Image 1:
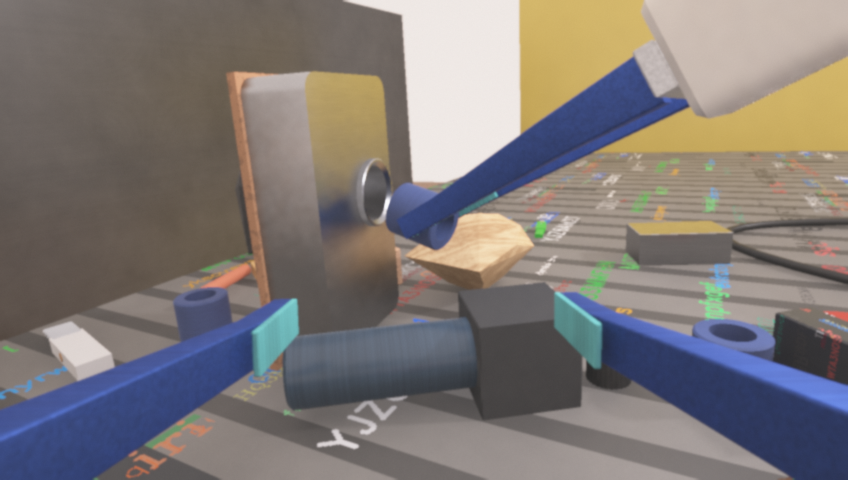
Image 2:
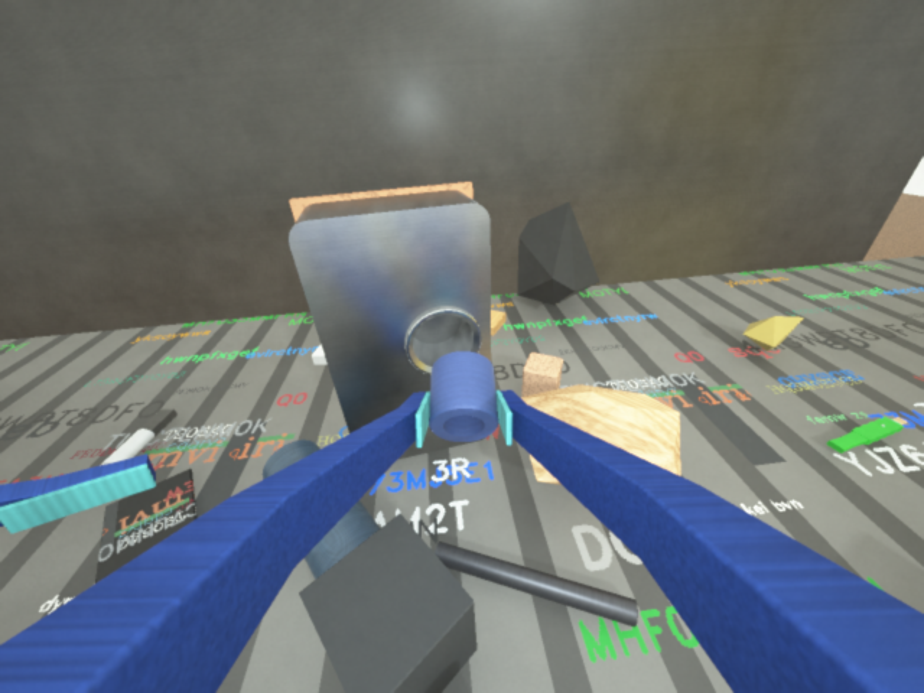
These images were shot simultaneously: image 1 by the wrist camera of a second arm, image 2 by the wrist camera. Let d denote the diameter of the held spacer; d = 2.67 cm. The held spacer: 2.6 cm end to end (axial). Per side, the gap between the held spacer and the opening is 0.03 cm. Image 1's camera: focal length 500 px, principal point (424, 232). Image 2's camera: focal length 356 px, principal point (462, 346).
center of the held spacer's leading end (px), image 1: (402, 208)
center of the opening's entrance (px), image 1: (378, 192)
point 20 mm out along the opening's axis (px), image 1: (415, 193)
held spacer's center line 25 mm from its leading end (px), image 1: (443, 224)
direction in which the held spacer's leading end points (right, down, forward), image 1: [-0.81, -0.33, 0.48]
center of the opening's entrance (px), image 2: (444, 344)
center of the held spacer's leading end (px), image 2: (462, 371)
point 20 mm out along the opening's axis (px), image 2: (455, 371)
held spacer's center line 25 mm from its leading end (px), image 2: (463, 423)
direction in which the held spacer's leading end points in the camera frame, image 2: [-0.02, -0.74, 0.67]
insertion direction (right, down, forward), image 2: [-0.24, -0.52, 0.82]
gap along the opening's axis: 9.8 mm
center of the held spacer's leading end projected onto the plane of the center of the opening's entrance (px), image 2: (457, 359)
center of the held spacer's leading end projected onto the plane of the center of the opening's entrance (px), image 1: (384, 208)

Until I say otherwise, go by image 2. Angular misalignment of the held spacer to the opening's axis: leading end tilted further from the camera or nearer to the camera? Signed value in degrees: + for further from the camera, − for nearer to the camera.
-11

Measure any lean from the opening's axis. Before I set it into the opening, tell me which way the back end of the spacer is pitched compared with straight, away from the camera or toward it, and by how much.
Away from the camera by 11°

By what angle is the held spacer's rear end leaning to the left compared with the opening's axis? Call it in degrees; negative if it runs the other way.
17

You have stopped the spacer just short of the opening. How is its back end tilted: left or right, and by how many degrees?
Left, 17°

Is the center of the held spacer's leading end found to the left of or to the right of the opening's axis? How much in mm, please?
right, 2.7 mm

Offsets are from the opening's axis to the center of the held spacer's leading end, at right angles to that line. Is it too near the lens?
No
